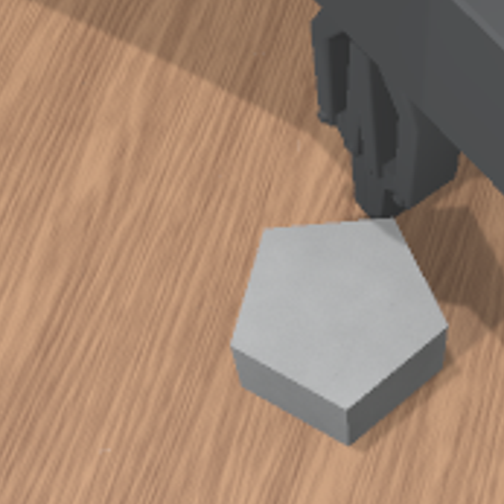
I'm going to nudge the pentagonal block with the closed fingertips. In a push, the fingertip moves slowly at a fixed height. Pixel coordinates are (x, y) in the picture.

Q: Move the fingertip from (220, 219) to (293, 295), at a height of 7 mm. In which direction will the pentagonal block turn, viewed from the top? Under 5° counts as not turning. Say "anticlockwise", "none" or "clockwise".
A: none
